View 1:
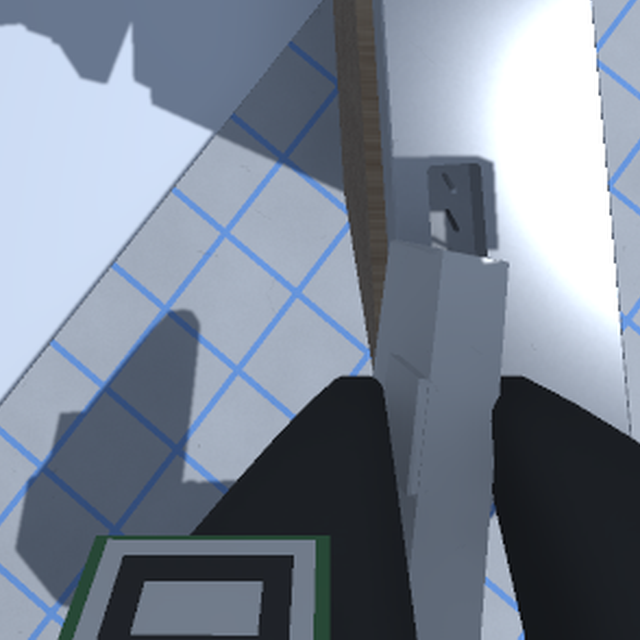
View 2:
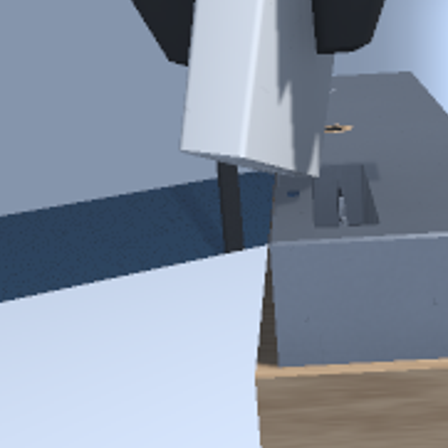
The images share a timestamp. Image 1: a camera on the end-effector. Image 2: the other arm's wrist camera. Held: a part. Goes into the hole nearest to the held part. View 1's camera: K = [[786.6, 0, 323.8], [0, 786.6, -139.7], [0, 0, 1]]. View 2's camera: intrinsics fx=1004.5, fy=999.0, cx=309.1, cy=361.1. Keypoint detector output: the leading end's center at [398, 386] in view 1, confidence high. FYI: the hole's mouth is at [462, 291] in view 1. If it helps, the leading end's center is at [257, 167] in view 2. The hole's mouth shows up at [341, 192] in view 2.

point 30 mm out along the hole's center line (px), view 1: [512, 401]
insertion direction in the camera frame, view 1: [-0.03, 0.10, 0.99]
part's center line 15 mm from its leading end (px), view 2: [270, 56]
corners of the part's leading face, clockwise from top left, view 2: [176, 151], [243, 159], [319, 179], [267, 173]
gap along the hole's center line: 6.5 mm
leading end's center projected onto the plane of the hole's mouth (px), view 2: [260, 213]
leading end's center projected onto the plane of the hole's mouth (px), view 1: [393, 363]

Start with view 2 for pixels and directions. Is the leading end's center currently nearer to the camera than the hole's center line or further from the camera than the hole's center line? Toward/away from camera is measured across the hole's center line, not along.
nearer

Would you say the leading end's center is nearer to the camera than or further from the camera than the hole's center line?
nearer

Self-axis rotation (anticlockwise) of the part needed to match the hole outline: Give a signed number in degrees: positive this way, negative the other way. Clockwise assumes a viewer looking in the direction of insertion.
15

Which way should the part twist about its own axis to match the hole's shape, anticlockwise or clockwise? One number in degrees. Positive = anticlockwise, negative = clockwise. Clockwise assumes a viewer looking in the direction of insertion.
15

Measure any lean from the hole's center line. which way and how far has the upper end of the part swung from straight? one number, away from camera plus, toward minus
+14°

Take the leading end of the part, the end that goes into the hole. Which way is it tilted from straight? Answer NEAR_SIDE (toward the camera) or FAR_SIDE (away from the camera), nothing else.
NEAR_SIDE

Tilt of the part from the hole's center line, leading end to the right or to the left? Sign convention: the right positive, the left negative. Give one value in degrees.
-11

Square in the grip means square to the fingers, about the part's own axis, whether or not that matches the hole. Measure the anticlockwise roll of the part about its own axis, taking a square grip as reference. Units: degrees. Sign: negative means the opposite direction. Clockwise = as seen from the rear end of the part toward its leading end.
-10

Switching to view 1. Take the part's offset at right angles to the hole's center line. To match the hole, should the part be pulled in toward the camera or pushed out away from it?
Pulled in

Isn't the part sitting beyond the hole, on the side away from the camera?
Yes
